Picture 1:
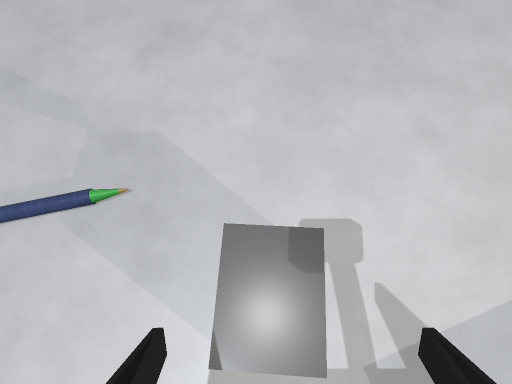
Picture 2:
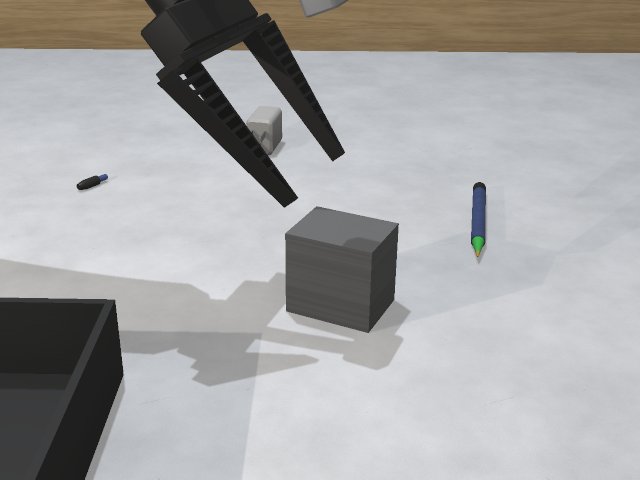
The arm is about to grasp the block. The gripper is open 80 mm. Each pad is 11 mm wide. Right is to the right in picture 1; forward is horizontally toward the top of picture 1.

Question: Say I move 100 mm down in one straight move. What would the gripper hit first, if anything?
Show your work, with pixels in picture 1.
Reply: Path of the gripper's tip: (291, 341) to (279, 330)
Height above the table: 97 mm to -4 mm
After 94 mm, a finger hits the table at (210, 337).
Answer: The table
